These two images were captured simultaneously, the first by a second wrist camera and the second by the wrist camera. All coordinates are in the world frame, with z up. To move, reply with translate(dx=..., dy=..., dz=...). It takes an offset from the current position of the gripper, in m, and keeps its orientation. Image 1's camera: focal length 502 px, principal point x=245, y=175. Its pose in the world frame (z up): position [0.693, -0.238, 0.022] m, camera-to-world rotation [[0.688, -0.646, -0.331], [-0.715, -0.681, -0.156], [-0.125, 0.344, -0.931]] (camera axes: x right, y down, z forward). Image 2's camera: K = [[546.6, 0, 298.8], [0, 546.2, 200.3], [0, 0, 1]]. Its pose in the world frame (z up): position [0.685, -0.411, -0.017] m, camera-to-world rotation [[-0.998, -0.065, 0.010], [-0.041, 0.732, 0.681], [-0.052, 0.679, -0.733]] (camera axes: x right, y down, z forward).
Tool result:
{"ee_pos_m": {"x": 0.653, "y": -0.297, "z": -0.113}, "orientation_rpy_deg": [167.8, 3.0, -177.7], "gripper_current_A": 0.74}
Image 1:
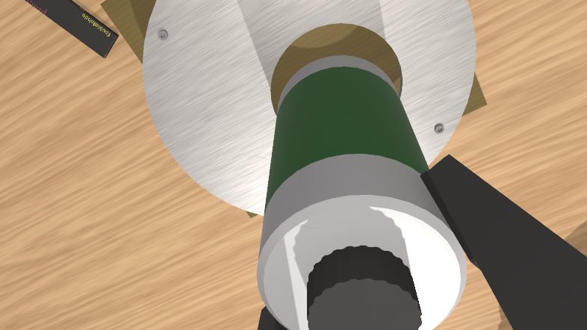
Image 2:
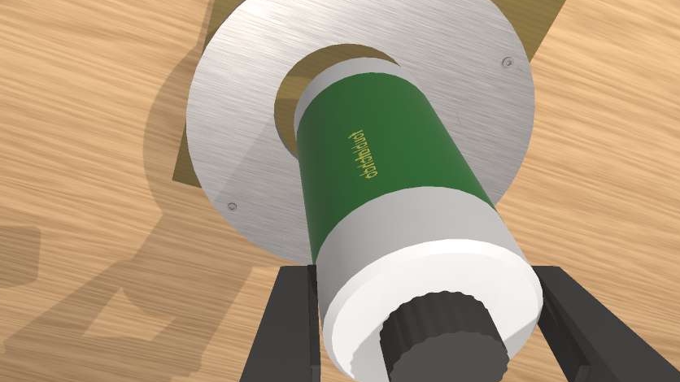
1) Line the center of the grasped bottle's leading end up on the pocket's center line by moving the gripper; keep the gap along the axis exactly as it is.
translate(dx=0.005, dy=0.004, dz=0.001)
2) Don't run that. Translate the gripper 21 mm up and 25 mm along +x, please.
translate(dx=0.025, dy=0.000, dz=0.021)
